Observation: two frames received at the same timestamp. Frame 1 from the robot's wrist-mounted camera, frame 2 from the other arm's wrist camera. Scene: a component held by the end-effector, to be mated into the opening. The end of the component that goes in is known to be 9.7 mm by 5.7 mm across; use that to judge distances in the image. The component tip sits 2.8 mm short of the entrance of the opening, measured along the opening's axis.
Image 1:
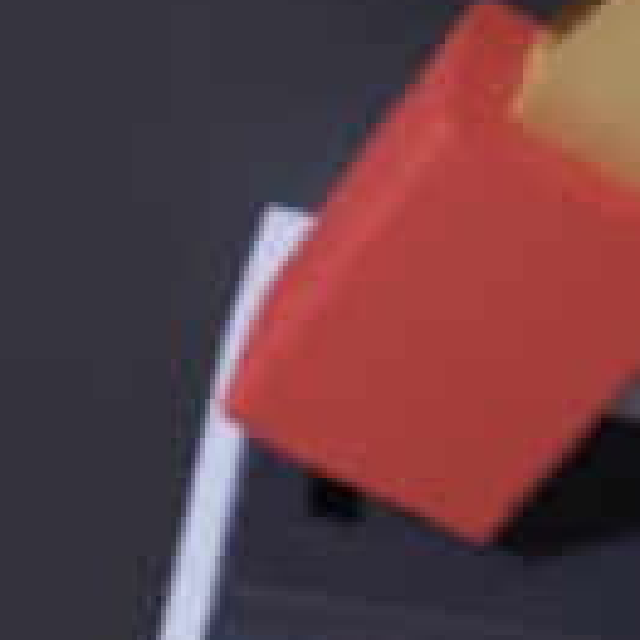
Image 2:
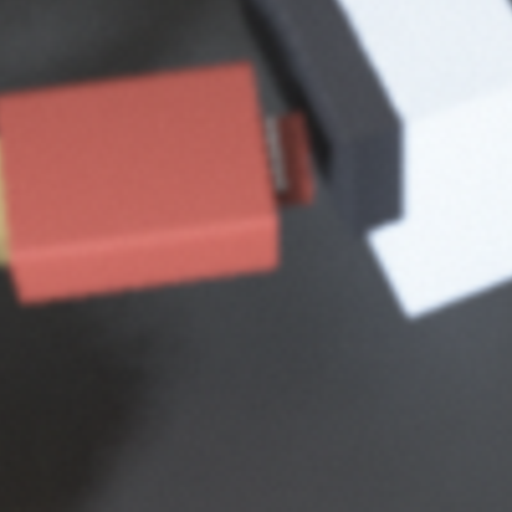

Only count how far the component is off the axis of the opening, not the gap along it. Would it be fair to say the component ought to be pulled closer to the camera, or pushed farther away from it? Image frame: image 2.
pushed
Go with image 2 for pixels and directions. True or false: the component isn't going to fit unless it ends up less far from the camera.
False
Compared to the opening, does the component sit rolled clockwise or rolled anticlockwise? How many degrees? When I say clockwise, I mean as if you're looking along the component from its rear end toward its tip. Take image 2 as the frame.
7° clockwise
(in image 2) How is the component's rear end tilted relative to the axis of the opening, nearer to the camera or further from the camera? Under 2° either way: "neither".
Further
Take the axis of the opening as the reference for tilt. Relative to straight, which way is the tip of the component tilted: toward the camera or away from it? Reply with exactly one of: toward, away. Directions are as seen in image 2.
toward
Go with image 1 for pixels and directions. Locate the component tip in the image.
(343, 450)
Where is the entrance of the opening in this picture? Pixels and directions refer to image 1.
(382, 491)
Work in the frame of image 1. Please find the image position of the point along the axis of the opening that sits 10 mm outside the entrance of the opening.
(418, 404)
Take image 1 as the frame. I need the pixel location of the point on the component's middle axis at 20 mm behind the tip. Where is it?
(476, 288)
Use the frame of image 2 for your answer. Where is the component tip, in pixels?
(306, 158)
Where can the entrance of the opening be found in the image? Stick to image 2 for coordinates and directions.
(315, 122)
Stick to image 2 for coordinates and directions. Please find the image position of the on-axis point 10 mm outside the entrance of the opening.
(240, 150)
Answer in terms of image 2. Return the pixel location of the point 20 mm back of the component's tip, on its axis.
(146, 180)
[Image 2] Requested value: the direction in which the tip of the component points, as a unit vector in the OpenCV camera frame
[0.99, -0.13, 0.10]
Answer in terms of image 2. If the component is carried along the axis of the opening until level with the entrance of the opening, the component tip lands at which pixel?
(327, 150)
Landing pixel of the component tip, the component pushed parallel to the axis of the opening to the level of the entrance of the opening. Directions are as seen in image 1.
(333, 474)
